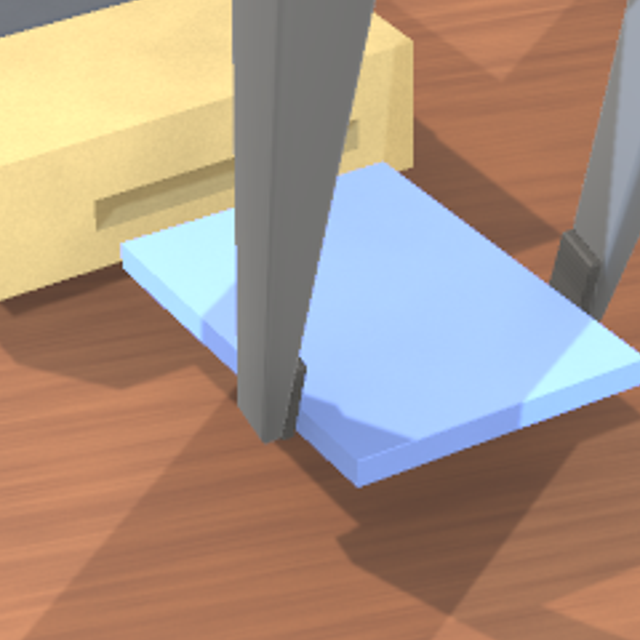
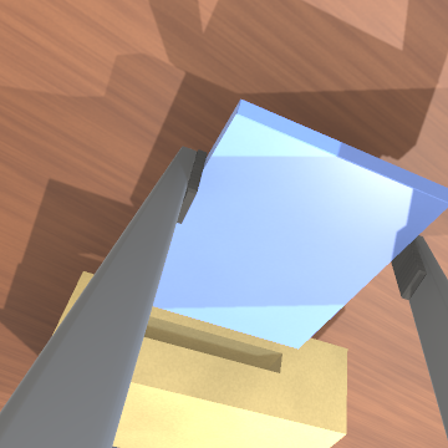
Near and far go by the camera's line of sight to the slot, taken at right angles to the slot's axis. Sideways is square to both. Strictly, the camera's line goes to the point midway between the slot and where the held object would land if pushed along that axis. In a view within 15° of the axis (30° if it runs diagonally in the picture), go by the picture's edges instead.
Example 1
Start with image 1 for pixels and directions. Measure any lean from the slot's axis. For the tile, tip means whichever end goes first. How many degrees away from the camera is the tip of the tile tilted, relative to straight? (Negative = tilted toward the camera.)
3°
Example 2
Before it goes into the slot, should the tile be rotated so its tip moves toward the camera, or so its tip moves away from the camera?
It should be rotated so its tip moves toward the camera.
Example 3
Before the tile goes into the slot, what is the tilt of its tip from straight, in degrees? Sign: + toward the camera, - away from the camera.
-3°
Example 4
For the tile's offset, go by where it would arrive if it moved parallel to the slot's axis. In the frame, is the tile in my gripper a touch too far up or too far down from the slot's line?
down
